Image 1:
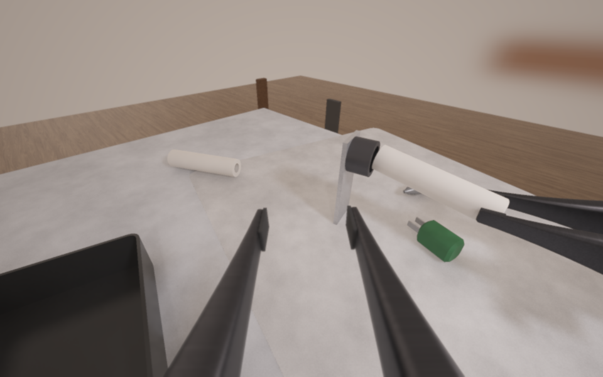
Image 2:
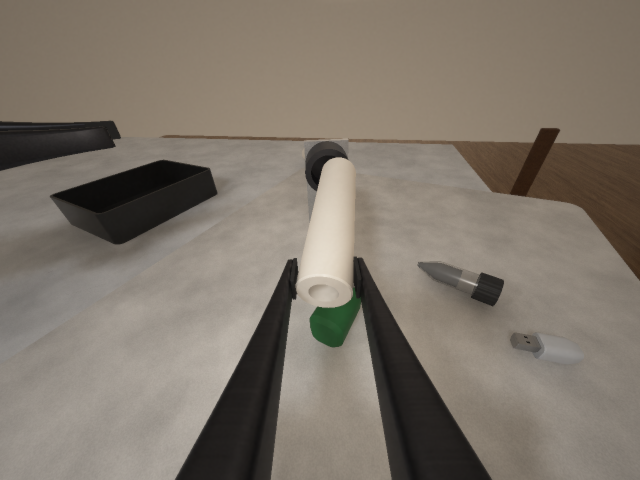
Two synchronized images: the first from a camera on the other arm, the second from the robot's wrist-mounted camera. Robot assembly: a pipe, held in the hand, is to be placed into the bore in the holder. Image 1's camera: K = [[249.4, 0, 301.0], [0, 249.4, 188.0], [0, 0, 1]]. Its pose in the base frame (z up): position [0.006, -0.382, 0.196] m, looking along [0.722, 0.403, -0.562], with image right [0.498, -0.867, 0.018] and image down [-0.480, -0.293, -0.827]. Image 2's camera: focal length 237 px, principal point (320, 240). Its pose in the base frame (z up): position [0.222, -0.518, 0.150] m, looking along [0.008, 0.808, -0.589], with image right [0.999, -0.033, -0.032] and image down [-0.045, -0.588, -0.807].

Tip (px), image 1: (379, 157)
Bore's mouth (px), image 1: (374, 159)
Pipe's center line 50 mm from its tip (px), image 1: (428, 180)
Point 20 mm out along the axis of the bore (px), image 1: (394, 164)
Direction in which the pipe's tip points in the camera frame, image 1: [-0.77, -0.48, 0.43]
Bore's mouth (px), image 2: (328, 172)
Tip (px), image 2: (338, 173)
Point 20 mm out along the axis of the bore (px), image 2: (330, 182)
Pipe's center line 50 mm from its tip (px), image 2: (333, 213)
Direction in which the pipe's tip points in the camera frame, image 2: [0.12, -0.70, 0.71]
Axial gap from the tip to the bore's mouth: 2.9 mm
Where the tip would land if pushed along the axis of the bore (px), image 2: (338, 172)
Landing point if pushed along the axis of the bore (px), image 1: (376, 156)
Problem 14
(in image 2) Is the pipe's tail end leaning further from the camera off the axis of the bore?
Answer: Yes
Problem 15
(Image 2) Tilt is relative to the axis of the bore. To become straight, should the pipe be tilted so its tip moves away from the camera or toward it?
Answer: It should be tilted so its tip moves away from the camera.
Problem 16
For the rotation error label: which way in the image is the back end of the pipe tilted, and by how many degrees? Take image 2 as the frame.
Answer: Left, 10°
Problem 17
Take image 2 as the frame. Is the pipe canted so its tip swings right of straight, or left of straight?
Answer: Right
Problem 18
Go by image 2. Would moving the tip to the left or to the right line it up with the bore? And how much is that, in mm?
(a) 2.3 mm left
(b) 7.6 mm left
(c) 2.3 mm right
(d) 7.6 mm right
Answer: b
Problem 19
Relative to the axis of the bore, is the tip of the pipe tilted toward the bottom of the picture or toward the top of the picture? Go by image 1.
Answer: Up
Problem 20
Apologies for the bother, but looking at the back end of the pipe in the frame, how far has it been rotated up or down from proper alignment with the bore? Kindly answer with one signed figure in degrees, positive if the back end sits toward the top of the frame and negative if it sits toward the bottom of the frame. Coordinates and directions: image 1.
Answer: -11°
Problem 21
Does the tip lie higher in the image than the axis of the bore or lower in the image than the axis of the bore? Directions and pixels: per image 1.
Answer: Higher
